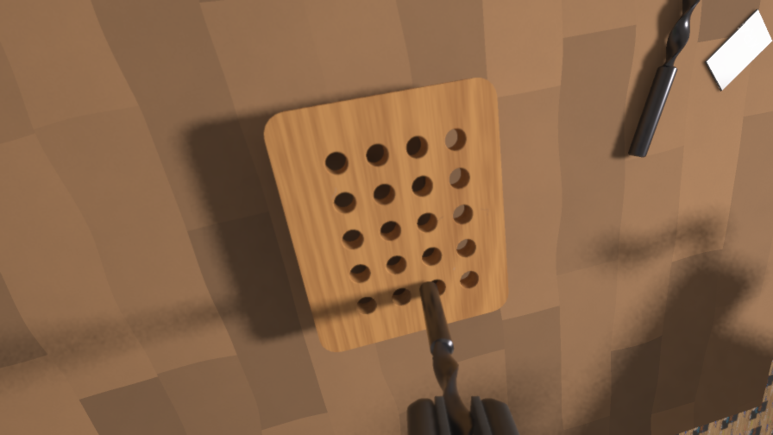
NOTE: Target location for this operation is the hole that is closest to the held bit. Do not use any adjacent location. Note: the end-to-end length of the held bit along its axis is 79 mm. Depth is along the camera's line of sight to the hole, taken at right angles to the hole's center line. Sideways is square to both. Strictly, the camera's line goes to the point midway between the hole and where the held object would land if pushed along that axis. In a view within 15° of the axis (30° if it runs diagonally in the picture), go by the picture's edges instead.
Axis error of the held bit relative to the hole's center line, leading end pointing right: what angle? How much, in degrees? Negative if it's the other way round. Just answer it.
8.8
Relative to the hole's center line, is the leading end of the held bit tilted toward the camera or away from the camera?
away
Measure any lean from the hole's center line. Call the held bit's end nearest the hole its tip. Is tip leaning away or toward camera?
away
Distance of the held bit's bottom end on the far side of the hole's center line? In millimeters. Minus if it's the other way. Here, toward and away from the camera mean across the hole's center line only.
-2
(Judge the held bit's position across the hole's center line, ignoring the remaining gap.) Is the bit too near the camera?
Yes
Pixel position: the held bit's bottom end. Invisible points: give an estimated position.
(428, 288)
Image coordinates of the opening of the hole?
(435, 288)
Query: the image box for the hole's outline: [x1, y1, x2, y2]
[426, 279, 445, 297]
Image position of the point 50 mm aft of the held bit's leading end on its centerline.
(451, 389)
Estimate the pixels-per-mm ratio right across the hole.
2.7
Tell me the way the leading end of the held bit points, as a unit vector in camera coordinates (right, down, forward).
[0.00, -0.29, 0.96]
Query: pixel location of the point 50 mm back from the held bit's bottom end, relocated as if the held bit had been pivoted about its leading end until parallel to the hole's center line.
(489, 389)
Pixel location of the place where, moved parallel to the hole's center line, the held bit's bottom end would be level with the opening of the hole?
(427, 287)
